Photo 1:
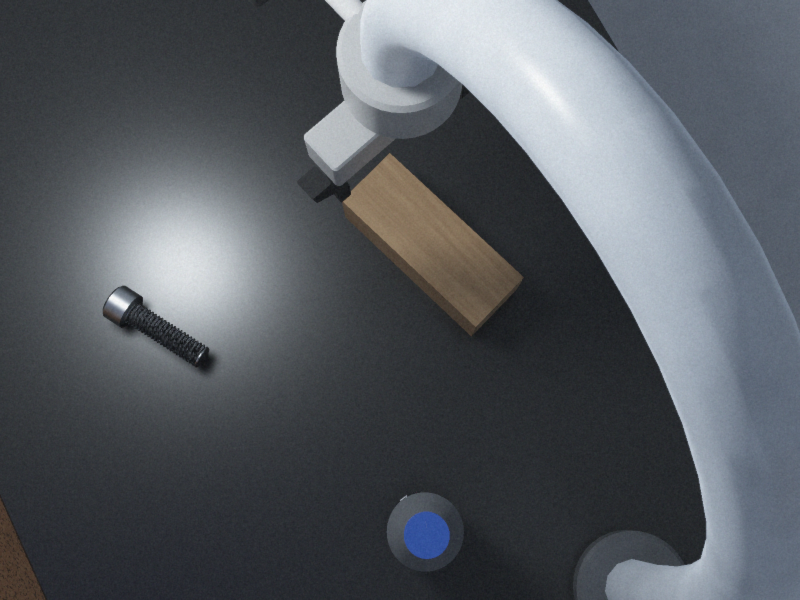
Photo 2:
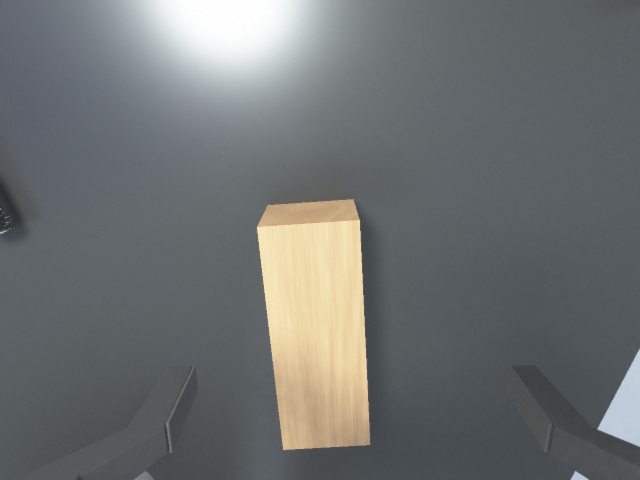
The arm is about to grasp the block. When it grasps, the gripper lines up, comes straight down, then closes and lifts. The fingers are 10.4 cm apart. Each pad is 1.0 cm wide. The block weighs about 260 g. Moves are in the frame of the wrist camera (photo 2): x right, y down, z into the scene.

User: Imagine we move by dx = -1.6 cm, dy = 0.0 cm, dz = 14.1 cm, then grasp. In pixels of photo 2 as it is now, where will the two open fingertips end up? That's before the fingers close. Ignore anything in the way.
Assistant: (231, 312) and (392, 312)

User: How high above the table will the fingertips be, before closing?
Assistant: 2.2 cm

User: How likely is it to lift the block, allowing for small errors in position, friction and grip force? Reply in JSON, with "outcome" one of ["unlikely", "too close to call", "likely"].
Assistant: {"outcome": "likely"}
